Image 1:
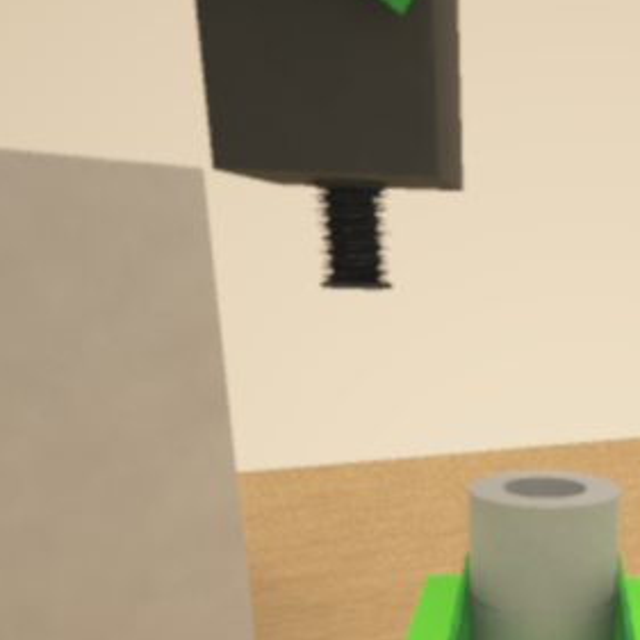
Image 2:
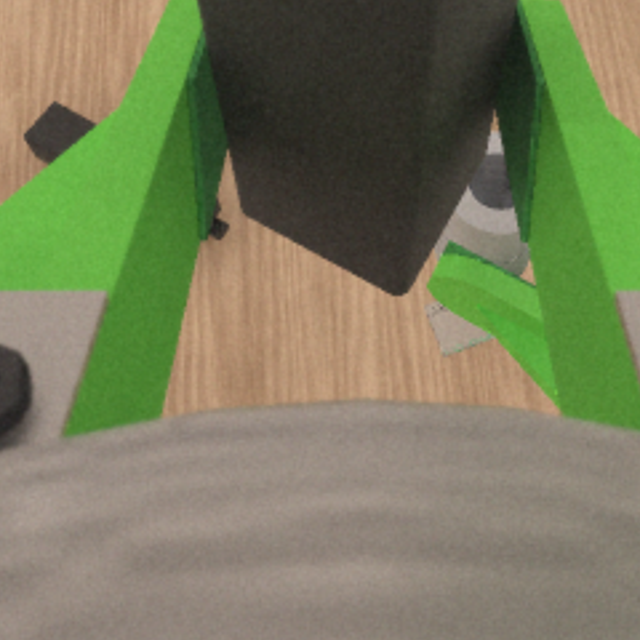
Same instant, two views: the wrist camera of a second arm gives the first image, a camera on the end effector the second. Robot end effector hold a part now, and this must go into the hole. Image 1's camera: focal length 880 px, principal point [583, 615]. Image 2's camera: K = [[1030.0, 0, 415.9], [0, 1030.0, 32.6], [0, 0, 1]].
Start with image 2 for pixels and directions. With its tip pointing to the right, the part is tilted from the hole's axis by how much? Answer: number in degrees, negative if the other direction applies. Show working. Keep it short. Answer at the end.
Tip at [365, 213]
30 mm back along its center line: [367, 89]
If it were straight, that would be at [367, 89]
The difference has a component of 0.0 px to the left
At about 10.22 px/mm, that's 0.0 / 10.22 = 0.0 mm
Its rear end leans asin(0.0 / 30) = 0° that way
Final answer: 0
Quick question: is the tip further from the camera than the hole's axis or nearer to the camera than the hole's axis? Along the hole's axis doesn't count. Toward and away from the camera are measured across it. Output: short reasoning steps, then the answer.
Image 2: tip at [365, 213], hole at [499, 181]
Image 1: tip at [356, 288], hole at [544, 487]
Let g be the gap along the axis, d the offset away from image 2's camera, and s the offset to the right in image 2
s ≈ -16.8 mm
In image 2 it looks -8.1 mm out along the axis: 0.44 g + 0.89 d + 0.11 s = -8.1
In image 1 it looks 20.9 mm out along the axis: 0.97 g + 0.07 d - 0.23 s = 20.9
Solving: g = 18.7 mm, d = -16.3 mm
Final answer: nearer
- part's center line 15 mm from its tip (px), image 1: [347, 131]
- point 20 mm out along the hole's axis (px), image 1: [547, 286]
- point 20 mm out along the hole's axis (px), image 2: [516, 114]
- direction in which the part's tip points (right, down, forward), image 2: [-0.05, 0.55, 0.83]
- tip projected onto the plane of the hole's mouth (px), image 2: [365, 269]
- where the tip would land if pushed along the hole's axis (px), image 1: [367, 460]
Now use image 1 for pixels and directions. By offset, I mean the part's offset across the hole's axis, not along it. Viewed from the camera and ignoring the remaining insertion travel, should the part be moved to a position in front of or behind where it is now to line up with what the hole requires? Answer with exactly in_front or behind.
in_front
